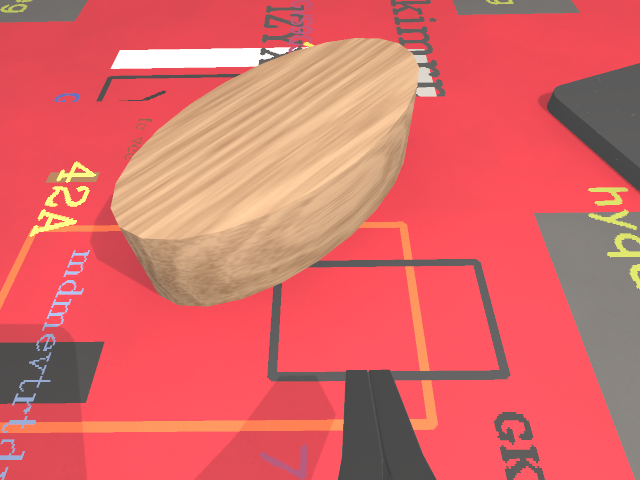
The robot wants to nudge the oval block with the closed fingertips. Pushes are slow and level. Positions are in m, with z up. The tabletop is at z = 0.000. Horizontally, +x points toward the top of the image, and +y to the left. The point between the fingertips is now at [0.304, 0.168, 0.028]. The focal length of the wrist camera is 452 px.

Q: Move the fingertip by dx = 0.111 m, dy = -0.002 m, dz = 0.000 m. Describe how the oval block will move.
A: It slides, and turns counterclockwise by about 25° (seen from above).
